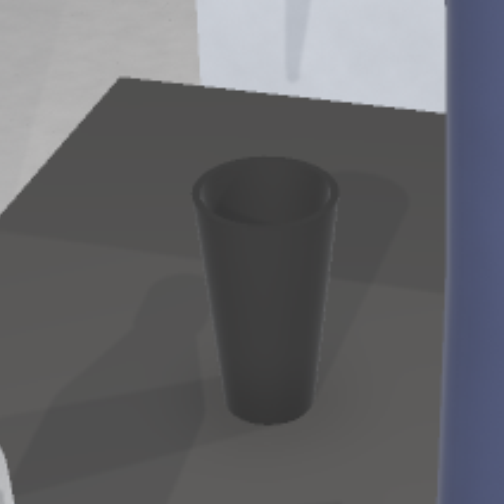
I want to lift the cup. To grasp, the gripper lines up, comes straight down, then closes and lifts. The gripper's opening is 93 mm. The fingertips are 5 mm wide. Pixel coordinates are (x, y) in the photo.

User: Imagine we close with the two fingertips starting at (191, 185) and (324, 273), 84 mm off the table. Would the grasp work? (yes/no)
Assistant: yes
